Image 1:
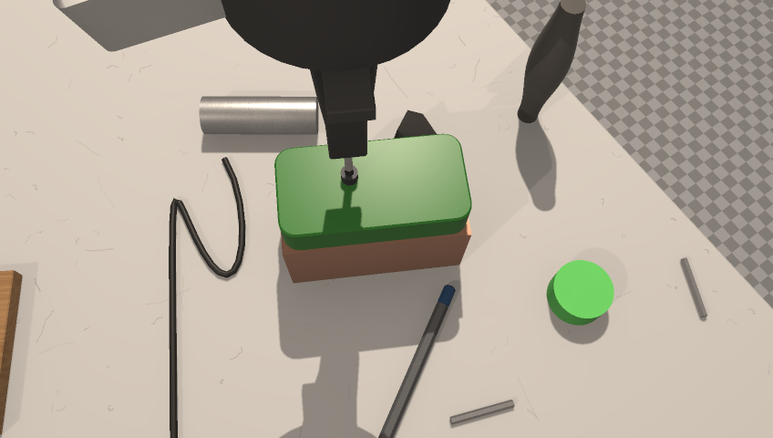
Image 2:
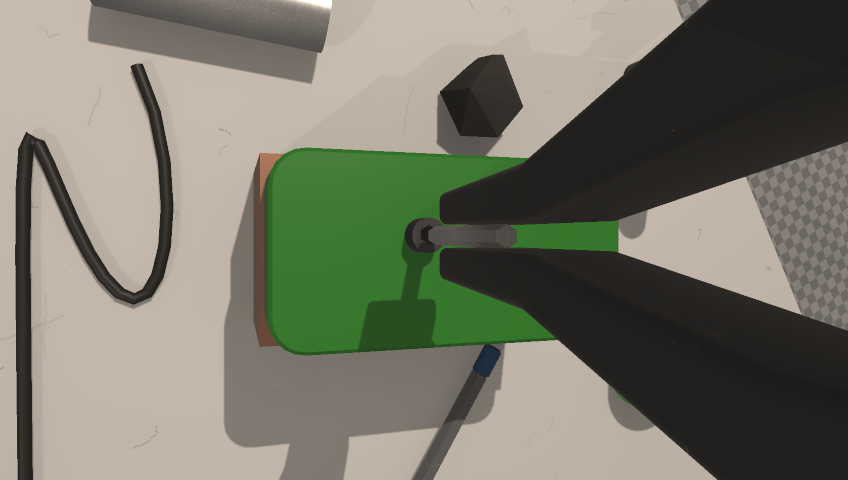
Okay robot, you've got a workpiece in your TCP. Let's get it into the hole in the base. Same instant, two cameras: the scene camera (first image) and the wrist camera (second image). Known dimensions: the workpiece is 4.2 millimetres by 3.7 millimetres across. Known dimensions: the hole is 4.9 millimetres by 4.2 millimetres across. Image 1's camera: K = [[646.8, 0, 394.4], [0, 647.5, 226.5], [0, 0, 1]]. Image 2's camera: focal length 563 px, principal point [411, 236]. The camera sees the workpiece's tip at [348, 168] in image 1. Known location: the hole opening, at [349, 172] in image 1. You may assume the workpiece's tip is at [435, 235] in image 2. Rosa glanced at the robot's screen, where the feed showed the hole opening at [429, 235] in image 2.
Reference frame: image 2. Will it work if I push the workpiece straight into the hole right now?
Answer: Yes. It's lined up and straight, so slide it straight in.
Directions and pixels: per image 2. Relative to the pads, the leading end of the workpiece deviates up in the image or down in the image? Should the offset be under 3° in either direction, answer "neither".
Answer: neither
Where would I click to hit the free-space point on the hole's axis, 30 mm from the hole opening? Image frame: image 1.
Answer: [346, 141]
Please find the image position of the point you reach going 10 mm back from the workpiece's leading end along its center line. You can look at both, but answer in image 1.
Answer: [348, 158]
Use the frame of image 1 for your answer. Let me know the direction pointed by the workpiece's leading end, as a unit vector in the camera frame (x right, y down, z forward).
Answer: [-0.03, 0.37, 0.93]
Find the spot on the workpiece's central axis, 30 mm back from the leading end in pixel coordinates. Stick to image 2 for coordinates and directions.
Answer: [493, 236]
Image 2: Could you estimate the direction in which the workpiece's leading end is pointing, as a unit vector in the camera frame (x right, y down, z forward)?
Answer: [-0.30, -0.01, 0.95]
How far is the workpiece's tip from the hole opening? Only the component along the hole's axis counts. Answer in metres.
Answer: 0.0045 m
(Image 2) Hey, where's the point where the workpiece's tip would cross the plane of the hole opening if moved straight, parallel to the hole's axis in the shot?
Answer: [429, 235]
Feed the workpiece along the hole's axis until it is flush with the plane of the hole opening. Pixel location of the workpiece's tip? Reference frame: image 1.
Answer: [349, 172]
